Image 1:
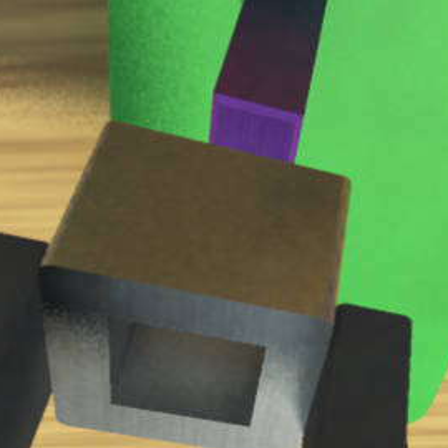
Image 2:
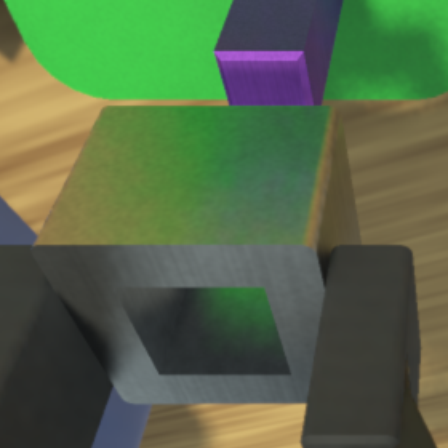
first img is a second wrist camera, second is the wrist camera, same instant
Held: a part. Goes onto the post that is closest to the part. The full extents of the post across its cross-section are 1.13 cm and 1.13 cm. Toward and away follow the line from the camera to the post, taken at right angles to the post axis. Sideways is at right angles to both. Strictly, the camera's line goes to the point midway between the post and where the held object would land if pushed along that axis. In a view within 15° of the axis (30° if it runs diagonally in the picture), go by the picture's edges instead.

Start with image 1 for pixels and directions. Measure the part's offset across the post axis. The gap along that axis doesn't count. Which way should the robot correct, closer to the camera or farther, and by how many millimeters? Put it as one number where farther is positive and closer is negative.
+1 mm
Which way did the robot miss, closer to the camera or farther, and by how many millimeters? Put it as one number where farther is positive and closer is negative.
-1 mm
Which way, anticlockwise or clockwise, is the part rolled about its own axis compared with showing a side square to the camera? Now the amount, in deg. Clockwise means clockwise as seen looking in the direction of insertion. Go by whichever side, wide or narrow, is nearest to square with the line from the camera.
anticlockwise, 6°
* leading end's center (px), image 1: (223,233)
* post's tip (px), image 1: (252,143)
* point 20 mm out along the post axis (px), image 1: (224,251)
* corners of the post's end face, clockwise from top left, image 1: (217,103), (295,123), (284,180), (212,163)
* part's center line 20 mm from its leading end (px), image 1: (186,372)
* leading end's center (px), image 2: (246,195)
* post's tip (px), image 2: (266,93)
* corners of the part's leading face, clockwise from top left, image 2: (97,103), (340,104), (366,269), (170,269)
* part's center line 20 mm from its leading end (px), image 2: (209,329)
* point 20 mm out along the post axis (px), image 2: (237,196)
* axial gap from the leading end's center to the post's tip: 18 mm
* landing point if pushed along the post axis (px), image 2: (272,101)
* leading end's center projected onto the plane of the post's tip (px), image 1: (249,135)
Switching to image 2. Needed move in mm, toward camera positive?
1 mm
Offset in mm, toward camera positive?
-1 mm
